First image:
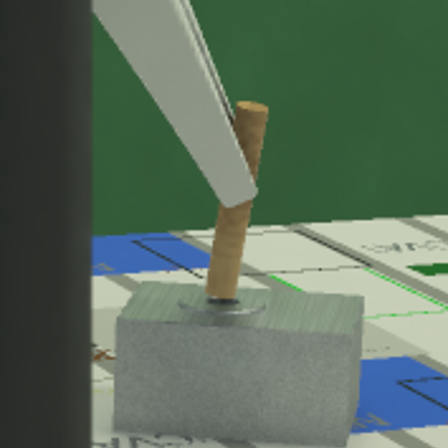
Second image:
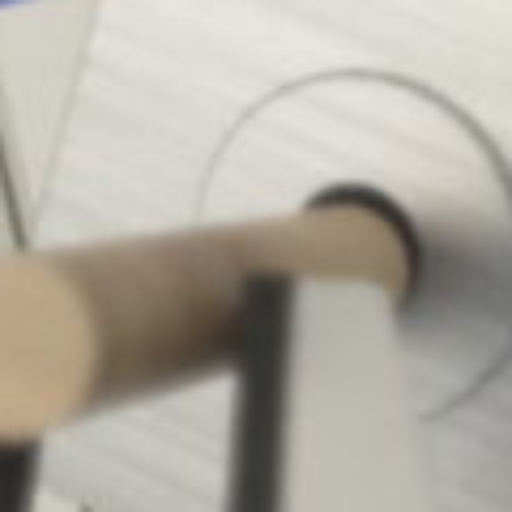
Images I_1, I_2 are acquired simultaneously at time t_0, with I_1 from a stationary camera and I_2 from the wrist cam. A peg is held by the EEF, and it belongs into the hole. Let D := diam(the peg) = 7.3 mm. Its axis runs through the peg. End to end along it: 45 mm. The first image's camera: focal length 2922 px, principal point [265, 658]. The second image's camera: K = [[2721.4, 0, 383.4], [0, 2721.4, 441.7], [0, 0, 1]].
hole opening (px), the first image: [222, 300]
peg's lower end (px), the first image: [220, 293]
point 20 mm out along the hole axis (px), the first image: [225, 216]
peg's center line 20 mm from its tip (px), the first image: [234, 211]
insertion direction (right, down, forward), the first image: [-0.05, 0.93, 0.35]
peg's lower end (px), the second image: [344, 272]
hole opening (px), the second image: [354, 254]
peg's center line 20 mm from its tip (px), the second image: [221, 299]
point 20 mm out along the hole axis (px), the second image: [194, 319]
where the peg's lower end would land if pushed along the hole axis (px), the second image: [357, 266]
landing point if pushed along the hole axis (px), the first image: [219, 301]
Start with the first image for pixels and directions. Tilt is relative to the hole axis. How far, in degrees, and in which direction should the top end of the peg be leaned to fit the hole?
7° to the left
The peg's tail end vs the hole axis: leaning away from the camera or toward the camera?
toward
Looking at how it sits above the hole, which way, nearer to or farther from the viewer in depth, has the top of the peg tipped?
Toward the viewer
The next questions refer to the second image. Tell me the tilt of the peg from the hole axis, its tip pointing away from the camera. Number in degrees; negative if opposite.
8
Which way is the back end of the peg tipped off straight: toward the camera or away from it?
The back end is tipped toward the camera.
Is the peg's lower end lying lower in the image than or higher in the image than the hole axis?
lower
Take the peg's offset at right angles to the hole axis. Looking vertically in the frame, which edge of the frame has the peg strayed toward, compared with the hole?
The bottom edge
